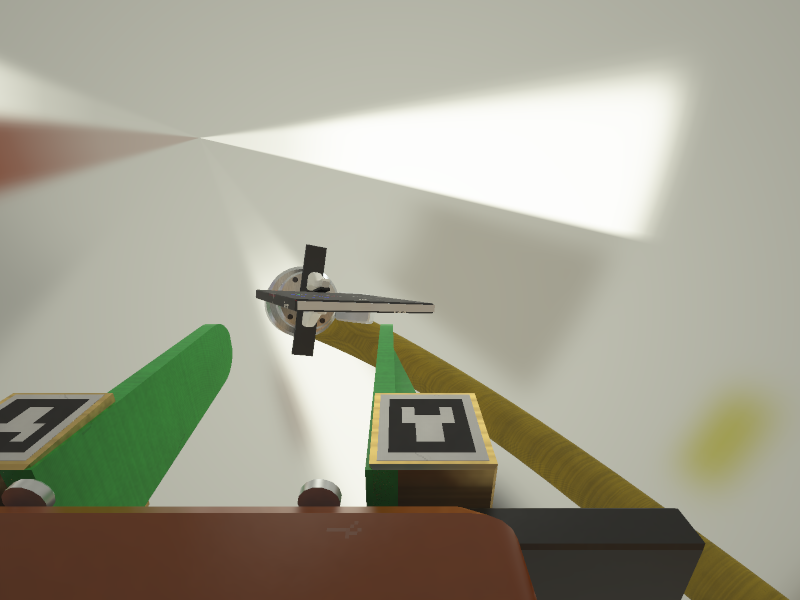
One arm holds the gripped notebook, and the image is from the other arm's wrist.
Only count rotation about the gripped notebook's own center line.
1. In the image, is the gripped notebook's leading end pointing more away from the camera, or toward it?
toward

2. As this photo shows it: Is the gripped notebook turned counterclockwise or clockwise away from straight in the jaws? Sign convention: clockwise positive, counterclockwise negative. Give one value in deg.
-7

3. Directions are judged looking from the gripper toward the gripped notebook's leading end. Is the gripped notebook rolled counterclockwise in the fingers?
no
